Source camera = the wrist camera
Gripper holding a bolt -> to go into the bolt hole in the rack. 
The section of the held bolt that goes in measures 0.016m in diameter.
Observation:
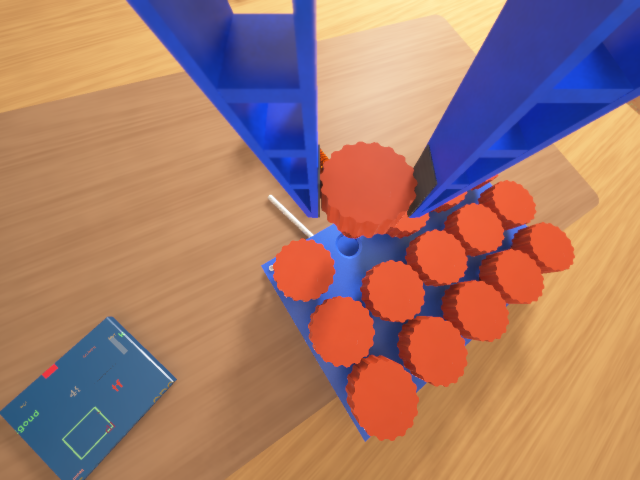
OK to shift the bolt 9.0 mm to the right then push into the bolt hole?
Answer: Not yet. Swing the bolt's back end 9 deg to the right and 3 deg toward the bottom of the picture, pivoting on its tip. Then make that move, and push it straight in.
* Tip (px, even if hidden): (352, 226)
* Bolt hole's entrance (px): (348, 244)
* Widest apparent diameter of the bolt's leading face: 25 px
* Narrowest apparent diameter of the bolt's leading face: 22 px
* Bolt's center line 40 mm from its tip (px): (365, 188)
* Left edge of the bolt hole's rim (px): (337, 244)
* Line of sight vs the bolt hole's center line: 22 deg
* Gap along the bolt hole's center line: 39.5 mm
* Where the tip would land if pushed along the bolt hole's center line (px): (337, 244)
